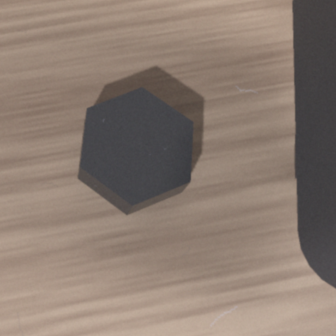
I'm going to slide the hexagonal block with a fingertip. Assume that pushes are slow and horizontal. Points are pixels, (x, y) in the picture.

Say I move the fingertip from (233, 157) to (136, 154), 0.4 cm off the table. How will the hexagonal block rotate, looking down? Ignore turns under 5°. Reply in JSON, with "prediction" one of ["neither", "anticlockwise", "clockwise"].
{"prediction": "neither"}

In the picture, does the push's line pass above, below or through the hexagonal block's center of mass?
Through it

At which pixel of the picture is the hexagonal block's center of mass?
(134, 150)

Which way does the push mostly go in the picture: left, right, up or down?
left
